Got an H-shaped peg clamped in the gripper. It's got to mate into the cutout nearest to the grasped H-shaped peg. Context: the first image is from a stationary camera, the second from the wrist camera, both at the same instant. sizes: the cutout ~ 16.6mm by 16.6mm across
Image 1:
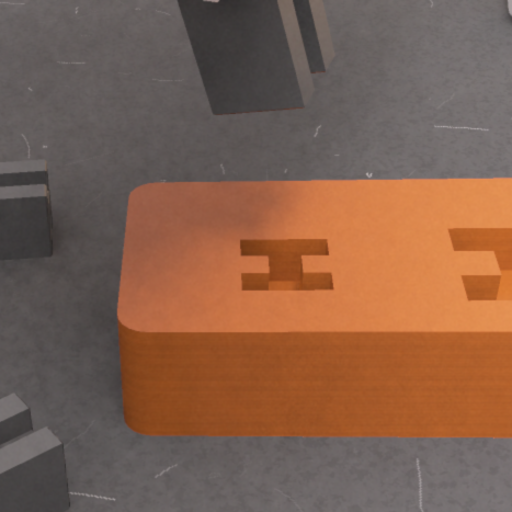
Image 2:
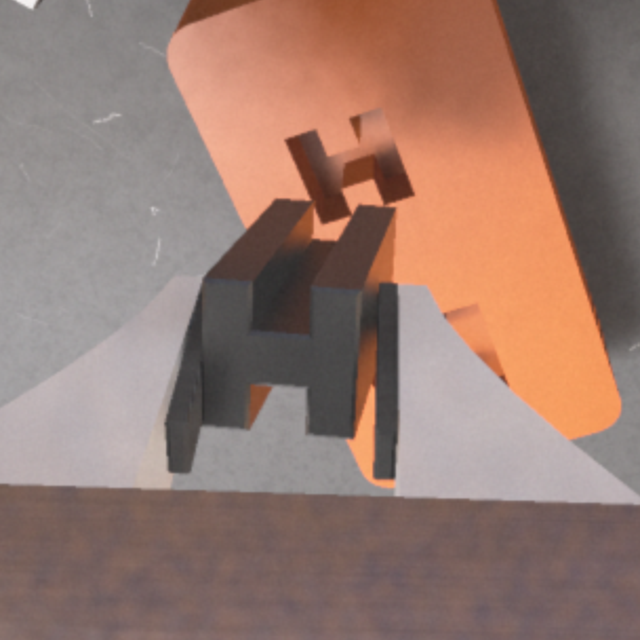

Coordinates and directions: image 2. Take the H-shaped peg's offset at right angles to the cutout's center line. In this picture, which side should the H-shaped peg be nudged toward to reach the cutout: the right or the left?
It should be nudged toward the right.
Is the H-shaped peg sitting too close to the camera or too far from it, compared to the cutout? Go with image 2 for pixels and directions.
Too close
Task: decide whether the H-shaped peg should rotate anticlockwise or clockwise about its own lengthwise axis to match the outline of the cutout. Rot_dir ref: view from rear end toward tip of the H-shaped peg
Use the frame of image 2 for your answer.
anticlockwise
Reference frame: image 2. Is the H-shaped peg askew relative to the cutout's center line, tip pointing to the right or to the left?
right
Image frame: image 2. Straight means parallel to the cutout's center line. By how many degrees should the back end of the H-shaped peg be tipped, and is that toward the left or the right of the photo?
7°, toward the right.
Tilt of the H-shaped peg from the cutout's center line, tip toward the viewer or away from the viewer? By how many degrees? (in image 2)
15 deg away
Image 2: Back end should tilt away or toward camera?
away
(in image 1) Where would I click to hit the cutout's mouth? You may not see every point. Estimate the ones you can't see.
(285, 264)
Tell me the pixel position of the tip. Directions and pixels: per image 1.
(274, 87)
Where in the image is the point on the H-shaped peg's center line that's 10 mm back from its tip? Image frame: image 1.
(259, 32)
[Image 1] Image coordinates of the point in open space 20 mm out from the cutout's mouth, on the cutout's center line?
(290, 170)
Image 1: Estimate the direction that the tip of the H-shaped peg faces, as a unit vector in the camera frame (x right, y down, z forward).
[0.33, 0.73, 0.61]
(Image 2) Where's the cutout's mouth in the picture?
(350, 167)
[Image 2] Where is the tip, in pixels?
(334, 260)
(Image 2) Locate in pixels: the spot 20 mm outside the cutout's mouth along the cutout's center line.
(346, 226)
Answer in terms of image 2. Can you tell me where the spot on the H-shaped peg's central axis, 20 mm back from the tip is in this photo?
(310, 303)
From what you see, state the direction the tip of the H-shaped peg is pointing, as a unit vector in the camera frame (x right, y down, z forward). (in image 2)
[0.08, -0.26, 0.96]
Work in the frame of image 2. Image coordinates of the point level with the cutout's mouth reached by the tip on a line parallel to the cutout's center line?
(344, 149)
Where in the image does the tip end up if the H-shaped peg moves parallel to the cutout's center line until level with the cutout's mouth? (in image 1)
(267, 263)
